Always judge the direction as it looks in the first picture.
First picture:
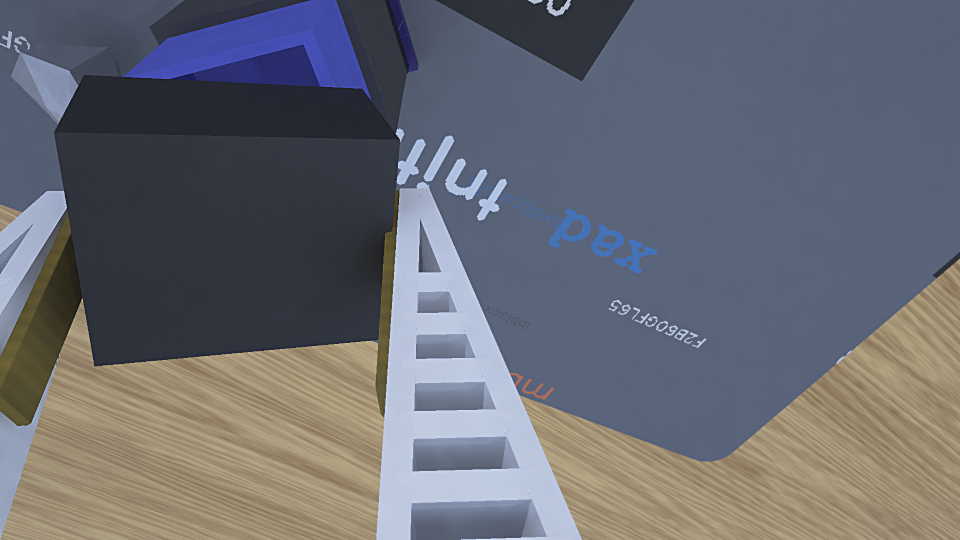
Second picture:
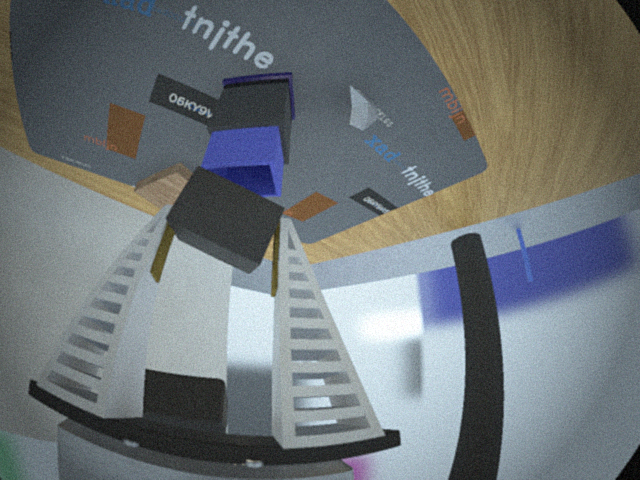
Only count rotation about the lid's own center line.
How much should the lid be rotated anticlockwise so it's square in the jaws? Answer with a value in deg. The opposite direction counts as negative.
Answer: 7.7
